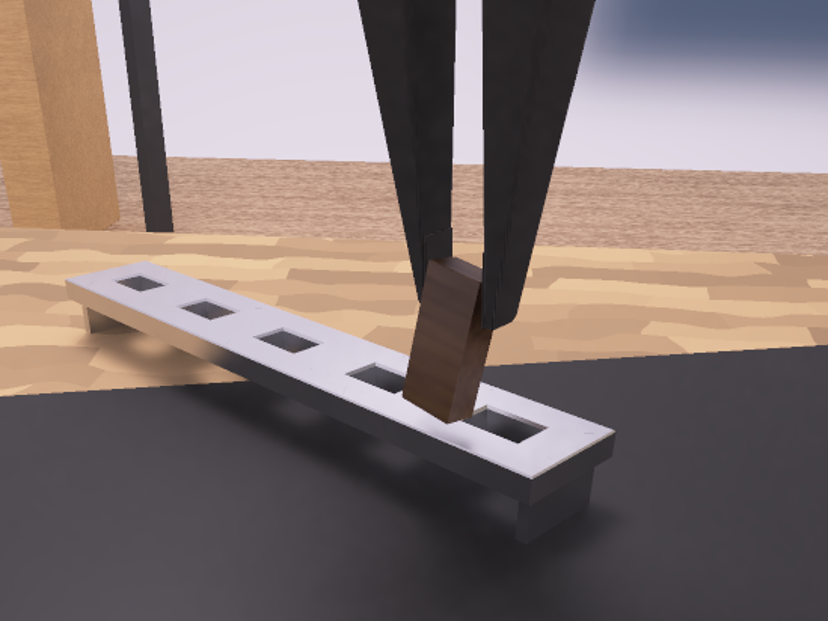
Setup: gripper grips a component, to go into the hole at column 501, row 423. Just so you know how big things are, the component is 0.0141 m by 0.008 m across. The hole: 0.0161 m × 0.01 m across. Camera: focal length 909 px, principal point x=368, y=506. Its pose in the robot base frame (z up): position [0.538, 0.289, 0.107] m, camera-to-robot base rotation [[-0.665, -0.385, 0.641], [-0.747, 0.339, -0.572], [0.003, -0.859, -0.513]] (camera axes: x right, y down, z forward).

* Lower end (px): x=436, y=407
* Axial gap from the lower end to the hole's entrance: 4 mm
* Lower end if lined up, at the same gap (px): x=503, y=404
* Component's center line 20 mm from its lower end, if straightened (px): x=440, y=320
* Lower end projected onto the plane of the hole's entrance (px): x=435, y=426

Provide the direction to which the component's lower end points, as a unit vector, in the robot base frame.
[0.12, 0.11, -0.99]

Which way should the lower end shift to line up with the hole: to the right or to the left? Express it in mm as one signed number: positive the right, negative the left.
15

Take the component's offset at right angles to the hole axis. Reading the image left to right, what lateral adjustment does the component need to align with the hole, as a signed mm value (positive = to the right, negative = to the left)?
+15 mm

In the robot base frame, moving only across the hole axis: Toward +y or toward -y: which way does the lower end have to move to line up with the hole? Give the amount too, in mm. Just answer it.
12 mm -y

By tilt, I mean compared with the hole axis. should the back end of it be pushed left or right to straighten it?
left

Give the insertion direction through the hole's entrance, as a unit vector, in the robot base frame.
[0.00, 0.00, -1.00]

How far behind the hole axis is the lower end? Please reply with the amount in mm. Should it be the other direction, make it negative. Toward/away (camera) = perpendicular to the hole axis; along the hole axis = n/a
-3
